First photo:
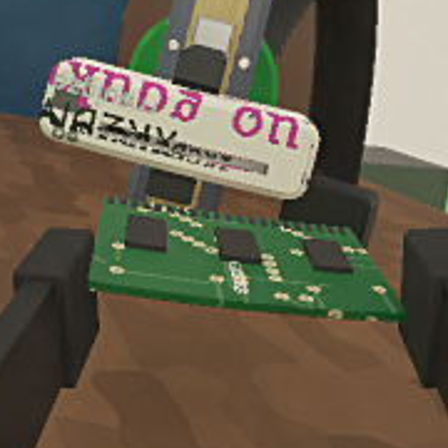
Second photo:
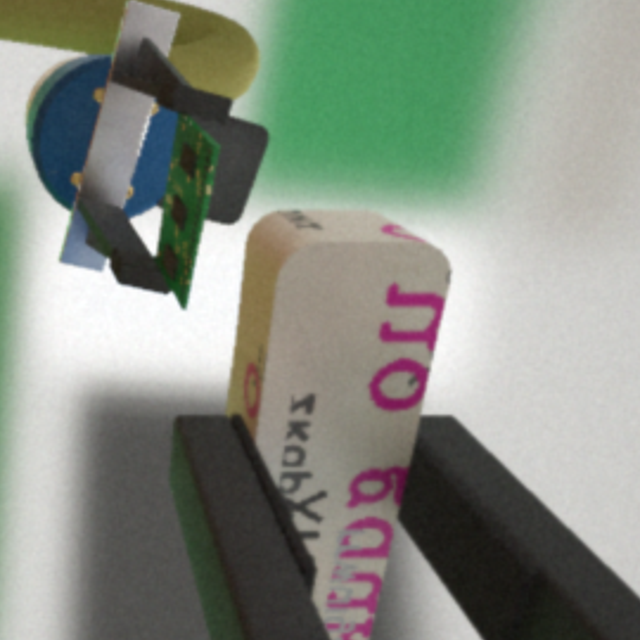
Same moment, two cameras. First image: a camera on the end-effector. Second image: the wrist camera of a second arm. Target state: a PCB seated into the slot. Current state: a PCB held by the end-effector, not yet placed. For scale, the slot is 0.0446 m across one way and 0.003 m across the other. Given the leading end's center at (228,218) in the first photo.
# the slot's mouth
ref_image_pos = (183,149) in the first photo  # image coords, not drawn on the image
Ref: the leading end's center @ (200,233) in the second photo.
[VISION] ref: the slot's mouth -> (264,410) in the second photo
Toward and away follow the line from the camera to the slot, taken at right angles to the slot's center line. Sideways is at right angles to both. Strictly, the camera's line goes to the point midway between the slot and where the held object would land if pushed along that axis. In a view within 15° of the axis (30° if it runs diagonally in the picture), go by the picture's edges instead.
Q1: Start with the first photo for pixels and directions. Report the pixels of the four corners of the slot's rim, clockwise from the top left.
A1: (102,121), (268,164), (265,175), (99,132)

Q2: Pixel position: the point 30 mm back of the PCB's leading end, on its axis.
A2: (249,293)

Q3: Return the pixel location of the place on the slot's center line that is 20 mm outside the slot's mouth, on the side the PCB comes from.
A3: (179,162)

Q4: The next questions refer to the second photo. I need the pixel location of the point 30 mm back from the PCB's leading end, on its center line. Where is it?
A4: (171,193)

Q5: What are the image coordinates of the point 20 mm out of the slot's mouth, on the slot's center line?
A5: (235,358)

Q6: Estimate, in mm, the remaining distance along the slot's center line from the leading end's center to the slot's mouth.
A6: 67.2 mm

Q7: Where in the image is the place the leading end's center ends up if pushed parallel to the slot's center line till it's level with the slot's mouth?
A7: (282,347)

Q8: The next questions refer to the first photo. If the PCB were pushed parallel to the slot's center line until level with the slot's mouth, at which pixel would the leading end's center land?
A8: (227,154)

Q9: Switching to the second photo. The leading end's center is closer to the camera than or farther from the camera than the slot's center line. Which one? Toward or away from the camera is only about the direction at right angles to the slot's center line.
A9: closer

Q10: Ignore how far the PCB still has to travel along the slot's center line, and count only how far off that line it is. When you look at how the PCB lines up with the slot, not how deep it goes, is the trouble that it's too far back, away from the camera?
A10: No

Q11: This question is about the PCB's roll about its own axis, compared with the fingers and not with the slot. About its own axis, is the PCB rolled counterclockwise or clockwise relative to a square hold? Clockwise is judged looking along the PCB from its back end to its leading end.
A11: clockwise

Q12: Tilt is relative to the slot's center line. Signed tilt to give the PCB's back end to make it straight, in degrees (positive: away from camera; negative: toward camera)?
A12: +8°

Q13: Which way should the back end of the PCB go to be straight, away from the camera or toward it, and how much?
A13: Away from the camera, 8 degrees.
